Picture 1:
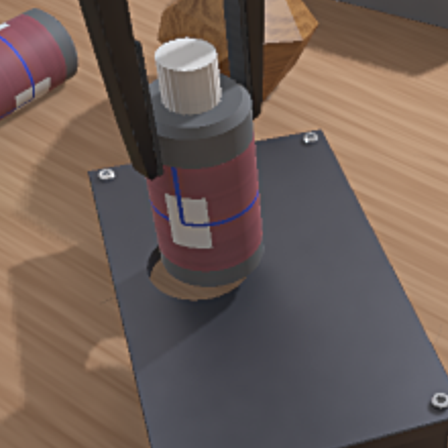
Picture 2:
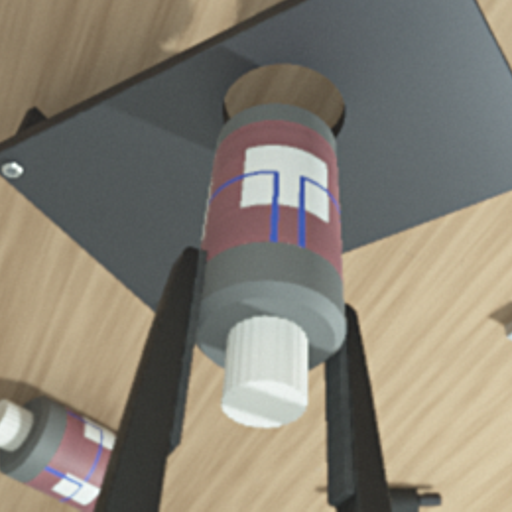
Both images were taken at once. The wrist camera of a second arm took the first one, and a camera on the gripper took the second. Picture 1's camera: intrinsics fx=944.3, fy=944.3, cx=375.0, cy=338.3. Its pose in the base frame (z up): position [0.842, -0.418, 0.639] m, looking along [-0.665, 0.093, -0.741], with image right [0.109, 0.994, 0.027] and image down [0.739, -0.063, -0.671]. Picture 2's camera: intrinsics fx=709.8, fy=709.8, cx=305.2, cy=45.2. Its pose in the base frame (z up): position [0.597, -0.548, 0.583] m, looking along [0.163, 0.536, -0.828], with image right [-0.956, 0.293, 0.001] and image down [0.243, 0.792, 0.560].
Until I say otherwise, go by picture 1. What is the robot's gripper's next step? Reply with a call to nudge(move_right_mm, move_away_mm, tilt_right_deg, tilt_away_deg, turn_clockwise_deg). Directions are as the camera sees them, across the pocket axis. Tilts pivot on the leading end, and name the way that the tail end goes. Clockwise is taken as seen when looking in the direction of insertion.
nudge(-4.2, 3.7, 0, 0, 0)

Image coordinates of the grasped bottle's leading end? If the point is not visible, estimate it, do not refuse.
(213, 256)

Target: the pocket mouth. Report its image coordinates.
(199, 263)

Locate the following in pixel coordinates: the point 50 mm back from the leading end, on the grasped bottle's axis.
(193, 108)

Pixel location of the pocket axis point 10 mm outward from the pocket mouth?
(195, 237)

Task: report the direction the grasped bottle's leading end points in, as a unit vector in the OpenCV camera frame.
[-0.03, 0.67, 0.74]

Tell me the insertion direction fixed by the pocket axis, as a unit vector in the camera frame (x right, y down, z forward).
[-0.03, 0.67, 0.74]

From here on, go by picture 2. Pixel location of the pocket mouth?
(284, 114)

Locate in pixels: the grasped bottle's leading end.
(276, 144)

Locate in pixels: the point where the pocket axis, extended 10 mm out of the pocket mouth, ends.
(283, 141)

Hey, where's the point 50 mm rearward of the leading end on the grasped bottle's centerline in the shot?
(268, 325)

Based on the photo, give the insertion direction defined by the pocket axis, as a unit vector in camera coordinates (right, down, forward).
[0.00, -0.56, 0.83]

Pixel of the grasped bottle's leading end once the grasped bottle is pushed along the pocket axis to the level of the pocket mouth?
(277, 130)

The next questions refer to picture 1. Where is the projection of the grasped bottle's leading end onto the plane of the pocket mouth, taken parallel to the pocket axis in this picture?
(215, 269)

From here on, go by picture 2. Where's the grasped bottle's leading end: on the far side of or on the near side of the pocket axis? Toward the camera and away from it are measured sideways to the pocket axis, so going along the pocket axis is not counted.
Far side

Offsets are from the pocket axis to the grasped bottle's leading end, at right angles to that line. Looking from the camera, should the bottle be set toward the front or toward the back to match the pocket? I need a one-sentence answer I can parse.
It should be set toward the front.
